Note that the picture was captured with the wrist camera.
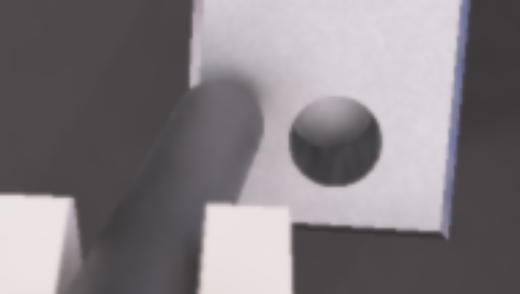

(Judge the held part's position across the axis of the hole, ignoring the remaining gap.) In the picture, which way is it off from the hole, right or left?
left
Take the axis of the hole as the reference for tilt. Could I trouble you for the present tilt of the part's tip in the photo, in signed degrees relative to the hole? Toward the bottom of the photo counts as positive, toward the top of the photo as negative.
-6°
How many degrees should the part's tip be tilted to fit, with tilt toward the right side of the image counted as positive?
-6°
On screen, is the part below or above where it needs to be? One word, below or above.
above
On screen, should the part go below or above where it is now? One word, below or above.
below
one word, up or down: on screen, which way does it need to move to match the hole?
down
